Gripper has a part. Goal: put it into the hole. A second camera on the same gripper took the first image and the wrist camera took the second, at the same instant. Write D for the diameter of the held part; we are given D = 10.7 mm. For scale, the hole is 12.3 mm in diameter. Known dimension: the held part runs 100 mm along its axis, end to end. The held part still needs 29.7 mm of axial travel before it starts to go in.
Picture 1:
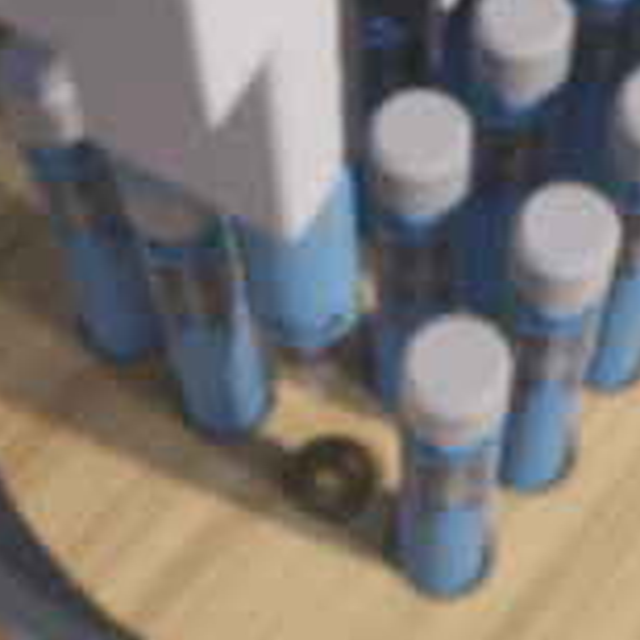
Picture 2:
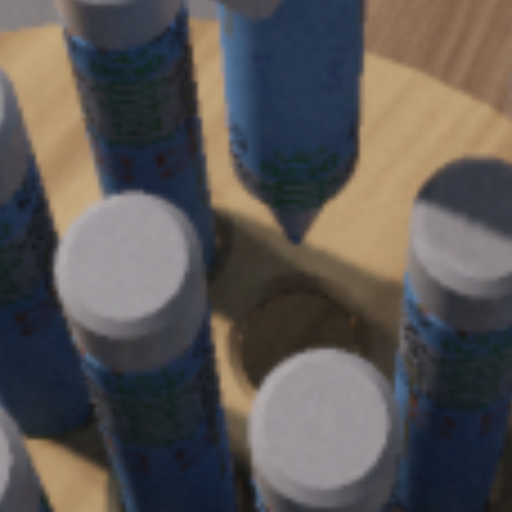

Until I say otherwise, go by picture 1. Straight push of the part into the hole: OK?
Yes. It's lined up and straight, so push it straight in.
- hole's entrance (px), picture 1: (330, 470)
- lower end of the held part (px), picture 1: (319, 390)
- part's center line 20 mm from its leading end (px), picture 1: (309, 323)
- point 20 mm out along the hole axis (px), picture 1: (324, 418)
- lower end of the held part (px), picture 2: (296, 240)
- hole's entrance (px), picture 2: (299, 344)
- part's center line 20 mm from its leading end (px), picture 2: (294, 152)
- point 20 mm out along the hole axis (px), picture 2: (296, 277)
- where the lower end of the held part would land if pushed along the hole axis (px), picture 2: (300, 343)
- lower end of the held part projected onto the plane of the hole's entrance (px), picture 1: (329, 470)
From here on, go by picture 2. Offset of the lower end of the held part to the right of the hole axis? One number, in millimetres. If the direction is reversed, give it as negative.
0.1
